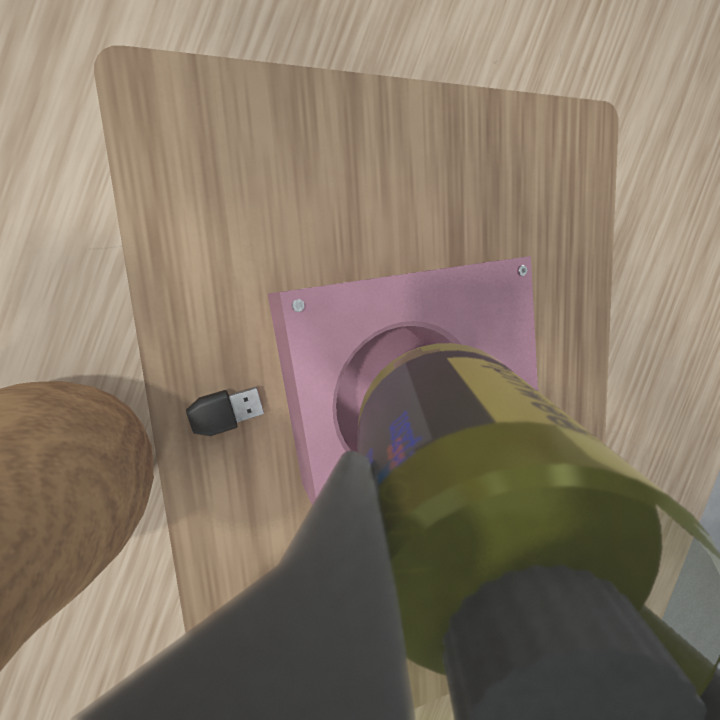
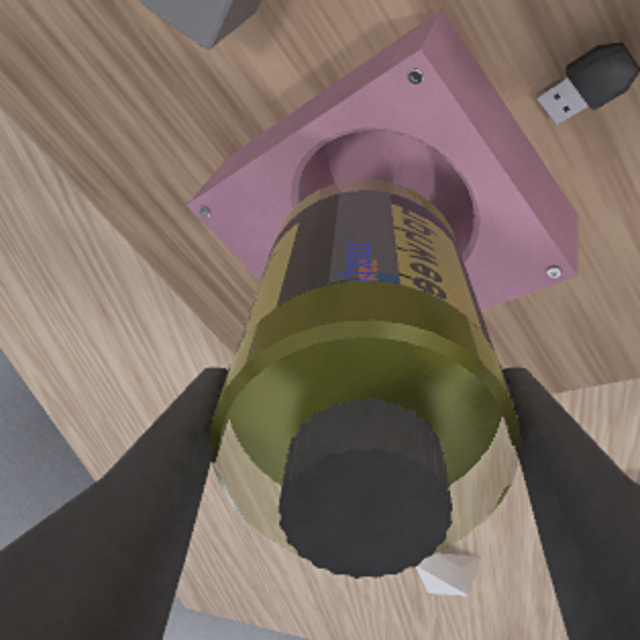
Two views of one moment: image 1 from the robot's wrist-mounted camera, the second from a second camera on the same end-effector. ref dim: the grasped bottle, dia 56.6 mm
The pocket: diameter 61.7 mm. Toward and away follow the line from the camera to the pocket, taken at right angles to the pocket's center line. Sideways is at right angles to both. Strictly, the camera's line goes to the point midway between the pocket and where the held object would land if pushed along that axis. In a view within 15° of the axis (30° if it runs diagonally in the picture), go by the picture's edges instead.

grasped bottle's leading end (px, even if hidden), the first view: (441, 423)
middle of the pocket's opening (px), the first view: (410, 401)
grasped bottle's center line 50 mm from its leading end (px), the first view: (482, 515)
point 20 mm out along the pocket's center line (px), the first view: (435, 415)
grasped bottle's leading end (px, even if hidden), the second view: (365, 267)
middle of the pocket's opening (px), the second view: (382, 215)
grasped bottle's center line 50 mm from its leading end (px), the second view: (365, 363)
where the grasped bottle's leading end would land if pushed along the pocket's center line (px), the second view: (387, 213)
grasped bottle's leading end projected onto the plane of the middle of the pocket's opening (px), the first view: (404, 403)
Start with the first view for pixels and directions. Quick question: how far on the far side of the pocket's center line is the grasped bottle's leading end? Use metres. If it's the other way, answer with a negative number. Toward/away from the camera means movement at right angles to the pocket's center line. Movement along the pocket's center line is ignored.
-0.002
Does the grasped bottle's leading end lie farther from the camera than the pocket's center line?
no
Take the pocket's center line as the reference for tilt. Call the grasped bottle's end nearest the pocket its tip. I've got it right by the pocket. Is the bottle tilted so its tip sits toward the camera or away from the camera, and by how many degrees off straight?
Tip away from the camera, 15°
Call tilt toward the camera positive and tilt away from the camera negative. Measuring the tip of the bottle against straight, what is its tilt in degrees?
-15°
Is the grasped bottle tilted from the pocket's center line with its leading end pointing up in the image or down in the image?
up
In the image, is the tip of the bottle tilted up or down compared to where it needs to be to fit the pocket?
up
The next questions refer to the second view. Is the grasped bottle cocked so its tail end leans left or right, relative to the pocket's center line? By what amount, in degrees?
right, 9°
